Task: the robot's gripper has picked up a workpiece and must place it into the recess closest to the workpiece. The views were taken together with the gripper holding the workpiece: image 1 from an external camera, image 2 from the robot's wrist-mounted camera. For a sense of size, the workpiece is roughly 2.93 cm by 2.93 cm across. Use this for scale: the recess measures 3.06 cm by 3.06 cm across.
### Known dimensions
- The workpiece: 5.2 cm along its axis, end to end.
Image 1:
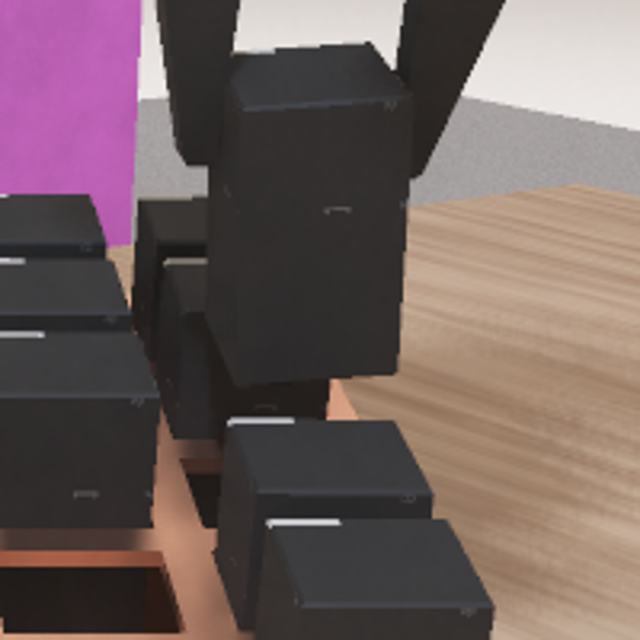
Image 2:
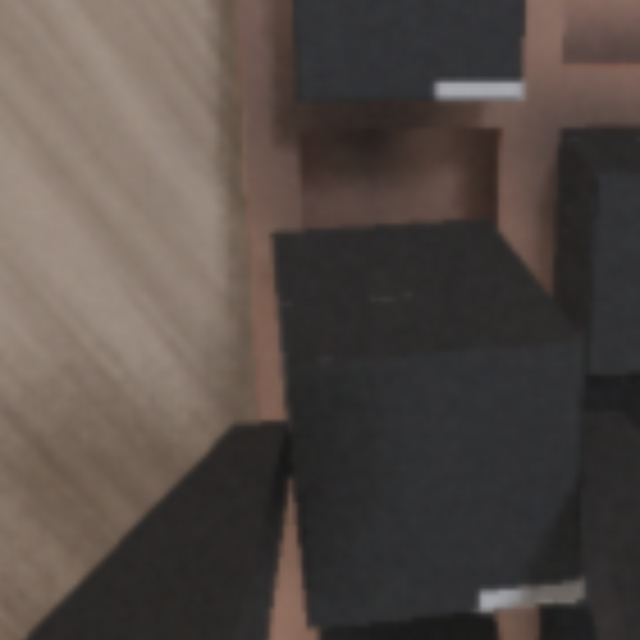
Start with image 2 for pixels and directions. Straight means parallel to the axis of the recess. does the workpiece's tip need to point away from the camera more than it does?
no

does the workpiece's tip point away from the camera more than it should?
yes

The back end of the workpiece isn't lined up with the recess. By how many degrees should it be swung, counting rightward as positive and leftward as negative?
-4°

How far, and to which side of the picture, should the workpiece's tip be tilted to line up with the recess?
4° to the right

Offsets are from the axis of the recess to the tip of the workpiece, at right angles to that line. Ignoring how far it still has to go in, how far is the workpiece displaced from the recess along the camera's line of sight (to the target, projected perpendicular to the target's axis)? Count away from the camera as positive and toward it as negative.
+5.7 mm

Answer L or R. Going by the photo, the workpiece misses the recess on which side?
L

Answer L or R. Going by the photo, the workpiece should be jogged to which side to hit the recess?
R
